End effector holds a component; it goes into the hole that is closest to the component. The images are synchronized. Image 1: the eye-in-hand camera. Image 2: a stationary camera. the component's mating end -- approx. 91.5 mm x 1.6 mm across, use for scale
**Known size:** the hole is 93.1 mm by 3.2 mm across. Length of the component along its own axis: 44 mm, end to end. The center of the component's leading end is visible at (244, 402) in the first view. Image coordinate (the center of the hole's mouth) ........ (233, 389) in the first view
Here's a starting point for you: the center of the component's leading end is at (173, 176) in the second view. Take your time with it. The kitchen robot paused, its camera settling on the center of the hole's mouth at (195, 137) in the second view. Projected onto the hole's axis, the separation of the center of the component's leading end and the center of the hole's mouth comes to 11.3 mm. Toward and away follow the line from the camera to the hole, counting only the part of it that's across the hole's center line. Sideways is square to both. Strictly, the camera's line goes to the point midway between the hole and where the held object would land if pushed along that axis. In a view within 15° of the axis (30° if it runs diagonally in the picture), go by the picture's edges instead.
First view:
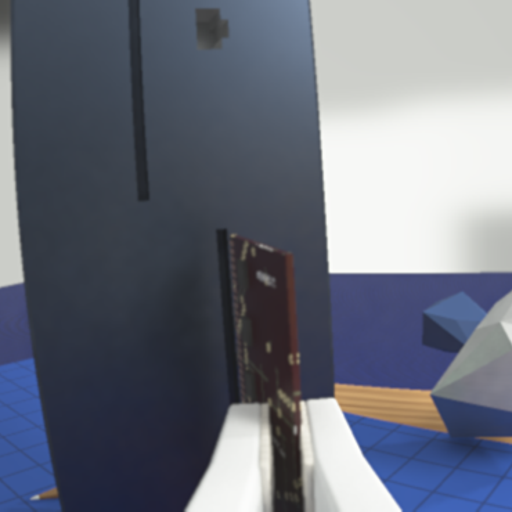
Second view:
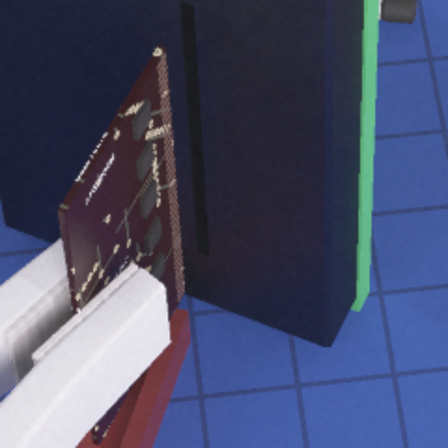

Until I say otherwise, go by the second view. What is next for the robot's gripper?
It's lined up and straight, so push it straight in.

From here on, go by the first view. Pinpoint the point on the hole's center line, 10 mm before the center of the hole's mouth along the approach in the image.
(242, 401)

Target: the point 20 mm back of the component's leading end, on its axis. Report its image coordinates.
(266, 430)

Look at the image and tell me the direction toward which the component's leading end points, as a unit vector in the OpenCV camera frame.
[-0.28, 0.01, 0.96]

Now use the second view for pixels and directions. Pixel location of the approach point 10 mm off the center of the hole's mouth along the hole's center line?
(175, 172)

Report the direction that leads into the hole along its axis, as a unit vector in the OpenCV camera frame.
[0.39, -0.74, 0.55]

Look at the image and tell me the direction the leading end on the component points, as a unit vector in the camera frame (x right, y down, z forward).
[0.39, -0.74, 0.55]

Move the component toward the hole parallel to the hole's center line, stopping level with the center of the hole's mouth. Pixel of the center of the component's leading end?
(196, 137)

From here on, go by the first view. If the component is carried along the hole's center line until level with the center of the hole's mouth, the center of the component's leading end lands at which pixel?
(234, 388)

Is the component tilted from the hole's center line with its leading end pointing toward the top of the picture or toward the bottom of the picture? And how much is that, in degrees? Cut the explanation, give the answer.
0°
